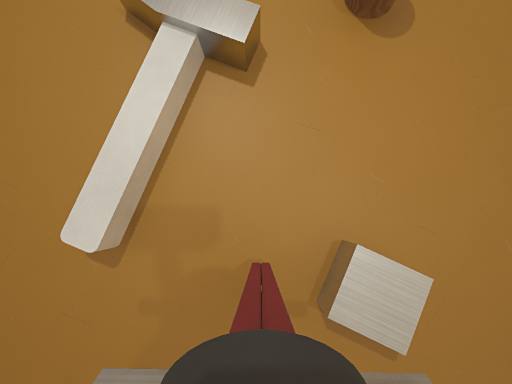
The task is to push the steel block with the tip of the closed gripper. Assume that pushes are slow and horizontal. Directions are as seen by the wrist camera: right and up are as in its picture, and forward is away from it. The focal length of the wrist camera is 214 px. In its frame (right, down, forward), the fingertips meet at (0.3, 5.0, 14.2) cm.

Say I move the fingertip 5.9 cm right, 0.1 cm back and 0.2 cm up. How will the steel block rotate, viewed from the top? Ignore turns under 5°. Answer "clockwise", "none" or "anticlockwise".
clockwise
